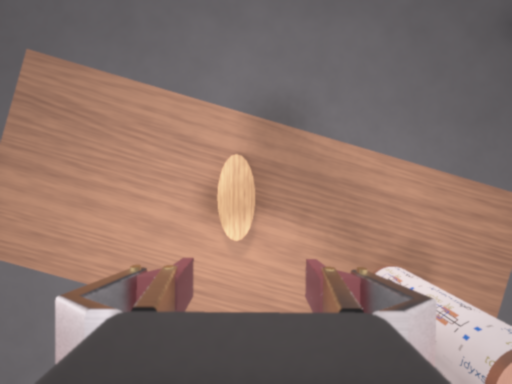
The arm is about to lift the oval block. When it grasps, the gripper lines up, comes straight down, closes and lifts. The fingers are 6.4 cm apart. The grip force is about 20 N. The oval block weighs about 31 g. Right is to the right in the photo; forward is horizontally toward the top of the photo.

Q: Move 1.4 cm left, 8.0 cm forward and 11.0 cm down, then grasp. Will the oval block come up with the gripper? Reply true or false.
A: true

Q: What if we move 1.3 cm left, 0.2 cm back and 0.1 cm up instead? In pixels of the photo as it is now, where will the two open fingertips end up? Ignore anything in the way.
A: (170, 281) and (283, 282)

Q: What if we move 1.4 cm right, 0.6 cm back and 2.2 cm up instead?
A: (211, 307) and (345, 308)

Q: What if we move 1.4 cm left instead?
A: (169, 277) and (281, 278)

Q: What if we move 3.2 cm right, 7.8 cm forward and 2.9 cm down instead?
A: (250, 149) and (342, 150)

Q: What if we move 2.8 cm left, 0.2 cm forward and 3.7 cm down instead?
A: (168, 255) and (256, 256)

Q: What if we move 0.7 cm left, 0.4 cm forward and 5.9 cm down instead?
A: (203, 245) and (281, 246)

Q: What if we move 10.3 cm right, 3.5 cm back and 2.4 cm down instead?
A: (354, 314) and (446, 314)

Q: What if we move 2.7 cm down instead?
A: (203, 262) and (296, 263)
